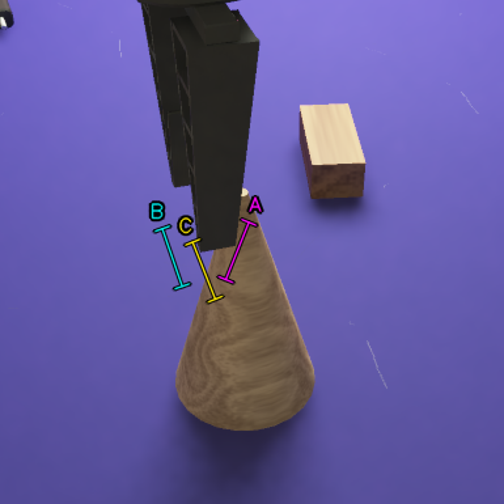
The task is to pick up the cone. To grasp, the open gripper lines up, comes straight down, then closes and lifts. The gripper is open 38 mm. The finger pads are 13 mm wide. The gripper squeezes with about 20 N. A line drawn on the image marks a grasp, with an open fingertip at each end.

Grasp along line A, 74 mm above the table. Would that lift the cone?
Yes
